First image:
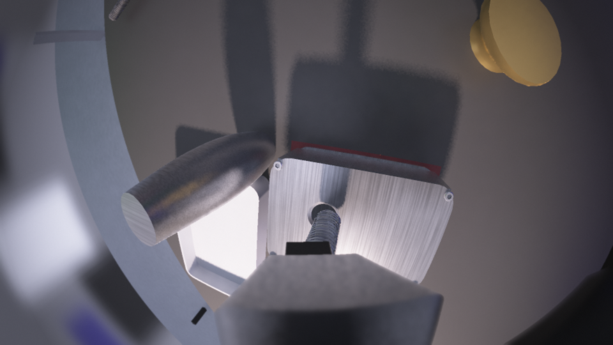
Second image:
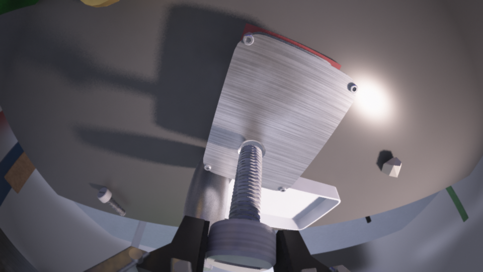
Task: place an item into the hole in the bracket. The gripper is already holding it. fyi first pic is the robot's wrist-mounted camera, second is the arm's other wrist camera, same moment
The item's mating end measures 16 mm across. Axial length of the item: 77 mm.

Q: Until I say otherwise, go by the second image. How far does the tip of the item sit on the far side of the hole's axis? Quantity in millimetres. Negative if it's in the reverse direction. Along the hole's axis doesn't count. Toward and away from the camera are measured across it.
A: -4
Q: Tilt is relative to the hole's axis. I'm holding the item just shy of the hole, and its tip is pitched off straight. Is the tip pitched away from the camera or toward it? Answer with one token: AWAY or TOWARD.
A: AWAY
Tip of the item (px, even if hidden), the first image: (327, 221)
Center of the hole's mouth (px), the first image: (323, 216)
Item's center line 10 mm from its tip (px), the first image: (325, 229)
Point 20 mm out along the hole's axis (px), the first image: (316, 232)
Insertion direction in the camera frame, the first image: [0.26, -0.26, 0.93]
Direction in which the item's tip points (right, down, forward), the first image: [0.21, -0.26, 0.94]
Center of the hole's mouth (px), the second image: (251, 151)
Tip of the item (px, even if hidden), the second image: (250, 153)
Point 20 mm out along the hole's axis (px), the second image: (249, 170)
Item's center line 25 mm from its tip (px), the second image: (248, 179)
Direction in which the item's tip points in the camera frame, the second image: [0.10, -0.54, 0.84]
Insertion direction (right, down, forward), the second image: [0.11, -0.58, 0.81]
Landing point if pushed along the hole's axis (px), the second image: (251, 146)
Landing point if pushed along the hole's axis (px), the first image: (329, 216)
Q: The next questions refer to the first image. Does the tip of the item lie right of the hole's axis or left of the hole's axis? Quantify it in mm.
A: 3 mm right
